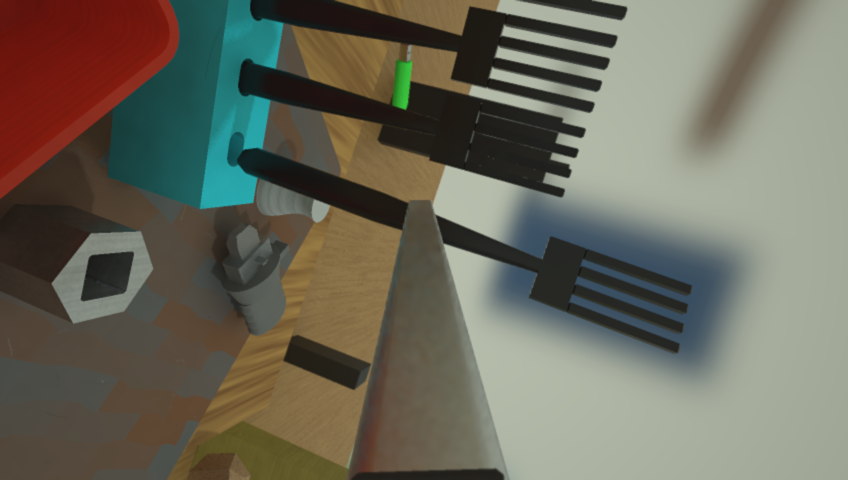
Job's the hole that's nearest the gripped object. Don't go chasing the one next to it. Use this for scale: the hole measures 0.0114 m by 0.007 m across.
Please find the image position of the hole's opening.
(235, 149)

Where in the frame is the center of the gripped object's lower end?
(242, 157)

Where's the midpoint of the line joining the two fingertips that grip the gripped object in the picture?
(420, 215)

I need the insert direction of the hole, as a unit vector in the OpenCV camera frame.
[-0.93, -0.30, 0.20]

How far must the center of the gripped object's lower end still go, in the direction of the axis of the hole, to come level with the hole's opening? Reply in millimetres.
3.1 mm

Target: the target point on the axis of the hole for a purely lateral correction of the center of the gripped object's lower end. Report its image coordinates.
(244, 152)

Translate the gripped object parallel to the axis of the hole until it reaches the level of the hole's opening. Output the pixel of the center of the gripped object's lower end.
(234, 154)

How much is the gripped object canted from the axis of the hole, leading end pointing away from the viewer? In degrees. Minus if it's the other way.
1

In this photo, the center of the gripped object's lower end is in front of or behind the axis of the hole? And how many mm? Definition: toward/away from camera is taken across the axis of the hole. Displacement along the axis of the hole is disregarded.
In front, 0.1 mm

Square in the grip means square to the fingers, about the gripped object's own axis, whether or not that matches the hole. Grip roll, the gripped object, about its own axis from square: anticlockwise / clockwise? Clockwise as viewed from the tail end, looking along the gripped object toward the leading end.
Anticlockwise

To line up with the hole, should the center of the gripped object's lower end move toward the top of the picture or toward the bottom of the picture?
Up

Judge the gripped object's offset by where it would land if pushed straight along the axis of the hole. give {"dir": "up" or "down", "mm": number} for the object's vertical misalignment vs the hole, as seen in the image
{"dir": "down", "mm": 1.7}

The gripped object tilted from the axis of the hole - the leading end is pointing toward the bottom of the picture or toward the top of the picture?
Up

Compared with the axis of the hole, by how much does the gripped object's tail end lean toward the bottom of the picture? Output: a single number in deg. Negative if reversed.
3

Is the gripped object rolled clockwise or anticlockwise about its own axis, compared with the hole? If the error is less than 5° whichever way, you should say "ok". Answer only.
Clockwise

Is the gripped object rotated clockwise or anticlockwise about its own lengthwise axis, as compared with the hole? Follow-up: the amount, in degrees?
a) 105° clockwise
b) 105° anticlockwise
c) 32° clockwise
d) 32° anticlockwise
c
